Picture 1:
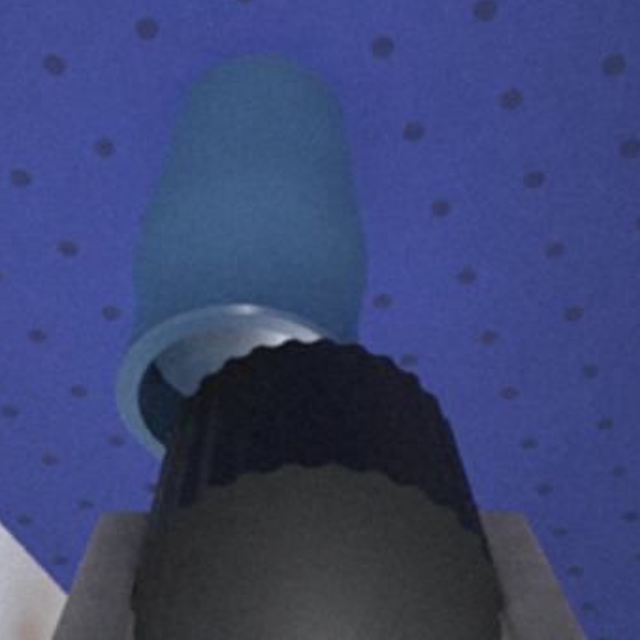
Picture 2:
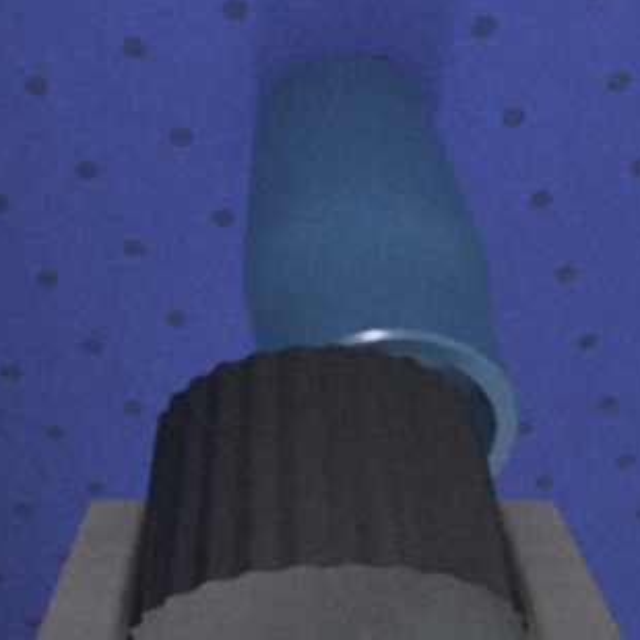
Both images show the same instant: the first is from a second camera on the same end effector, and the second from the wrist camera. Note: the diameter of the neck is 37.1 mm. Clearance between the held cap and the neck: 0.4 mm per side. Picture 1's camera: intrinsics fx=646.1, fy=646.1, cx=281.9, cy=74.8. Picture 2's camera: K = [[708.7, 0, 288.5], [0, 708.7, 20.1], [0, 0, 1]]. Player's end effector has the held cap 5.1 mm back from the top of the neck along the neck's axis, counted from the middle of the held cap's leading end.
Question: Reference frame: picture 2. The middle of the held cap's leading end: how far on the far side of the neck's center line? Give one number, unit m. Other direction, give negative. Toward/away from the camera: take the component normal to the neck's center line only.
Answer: -0.0071

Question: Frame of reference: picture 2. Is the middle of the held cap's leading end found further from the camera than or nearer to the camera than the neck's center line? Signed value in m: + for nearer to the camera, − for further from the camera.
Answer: 0.0071
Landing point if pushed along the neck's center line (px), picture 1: (309, 432)
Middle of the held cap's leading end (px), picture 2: (317, 438)
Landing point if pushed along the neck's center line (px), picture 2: (315, 404)
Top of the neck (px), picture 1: (240, 404)
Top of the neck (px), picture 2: (388, 435)
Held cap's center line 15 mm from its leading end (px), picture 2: (323, 577)
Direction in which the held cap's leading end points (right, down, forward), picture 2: [-0.02, -0.54, 0.84]
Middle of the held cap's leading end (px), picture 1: (310, 465)

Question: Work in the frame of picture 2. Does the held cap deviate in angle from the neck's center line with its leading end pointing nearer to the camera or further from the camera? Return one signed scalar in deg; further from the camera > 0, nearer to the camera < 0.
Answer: -11

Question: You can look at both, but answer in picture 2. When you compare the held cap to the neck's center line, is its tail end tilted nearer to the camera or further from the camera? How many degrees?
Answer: 11° further
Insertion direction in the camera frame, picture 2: [-0.01, -0.37, 0.93]
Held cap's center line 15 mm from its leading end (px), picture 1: (313, 566)
